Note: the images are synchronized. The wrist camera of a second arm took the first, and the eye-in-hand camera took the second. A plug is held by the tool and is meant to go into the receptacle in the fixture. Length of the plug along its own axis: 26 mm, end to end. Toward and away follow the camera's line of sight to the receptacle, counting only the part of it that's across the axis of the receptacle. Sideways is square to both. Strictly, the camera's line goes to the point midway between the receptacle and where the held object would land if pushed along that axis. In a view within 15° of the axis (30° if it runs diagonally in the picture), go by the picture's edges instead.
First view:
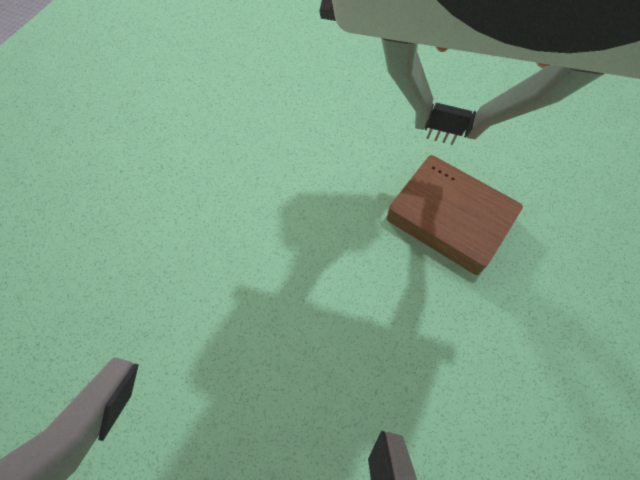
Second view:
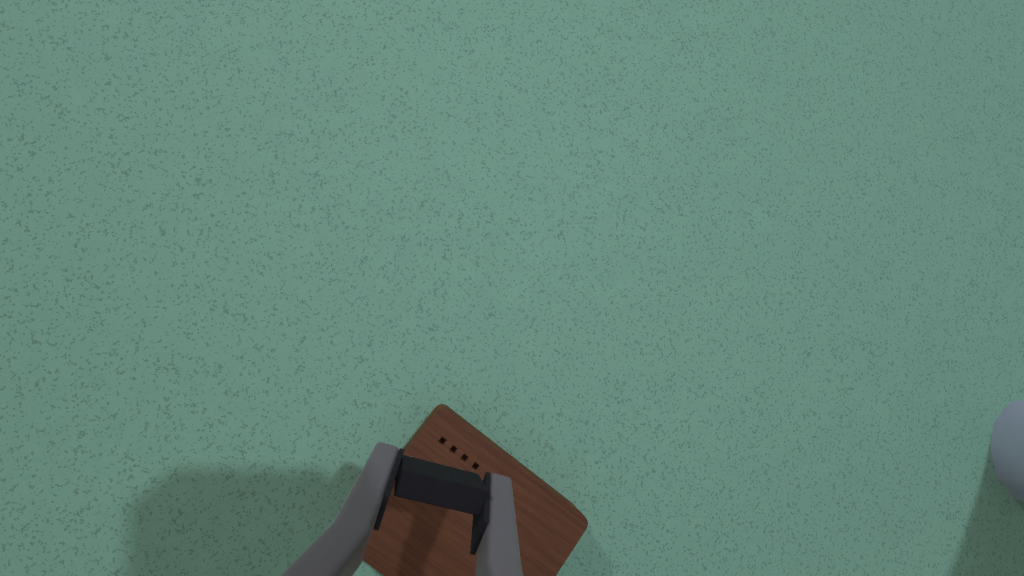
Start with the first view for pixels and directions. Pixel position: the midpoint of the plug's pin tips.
x=439, y=141
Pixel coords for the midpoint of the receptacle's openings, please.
x=443, y=173
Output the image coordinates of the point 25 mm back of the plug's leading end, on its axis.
x=452, y=111
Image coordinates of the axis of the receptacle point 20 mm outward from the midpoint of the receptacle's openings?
x=451, y=154
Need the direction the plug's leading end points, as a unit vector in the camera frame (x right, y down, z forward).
[-0.06, 0.47, 0.88]
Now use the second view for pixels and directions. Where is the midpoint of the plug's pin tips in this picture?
x=434, y=465
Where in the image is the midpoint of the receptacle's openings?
x=459, y=453
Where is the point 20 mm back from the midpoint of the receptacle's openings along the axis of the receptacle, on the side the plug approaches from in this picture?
x=464, y=469
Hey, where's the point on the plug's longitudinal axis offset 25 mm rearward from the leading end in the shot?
x=441, y=491
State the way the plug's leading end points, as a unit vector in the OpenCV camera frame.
[-0.22, 0.11, 0.97]
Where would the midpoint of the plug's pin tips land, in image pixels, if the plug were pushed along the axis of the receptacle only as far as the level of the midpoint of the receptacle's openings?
x=432, y=443
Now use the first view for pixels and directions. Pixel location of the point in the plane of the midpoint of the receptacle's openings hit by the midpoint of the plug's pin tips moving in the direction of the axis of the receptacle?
x=428, y=169
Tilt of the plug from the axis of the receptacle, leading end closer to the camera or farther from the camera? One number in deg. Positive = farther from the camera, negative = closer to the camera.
-1
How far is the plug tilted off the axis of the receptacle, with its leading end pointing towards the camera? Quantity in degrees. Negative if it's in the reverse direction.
1
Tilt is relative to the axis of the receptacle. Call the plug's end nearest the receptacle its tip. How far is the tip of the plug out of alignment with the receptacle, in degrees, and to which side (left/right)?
2 degrees, left
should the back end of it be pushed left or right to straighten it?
left
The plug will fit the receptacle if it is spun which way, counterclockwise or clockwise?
clockwise
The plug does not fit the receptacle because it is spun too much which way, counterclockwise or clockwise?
counterclockwise
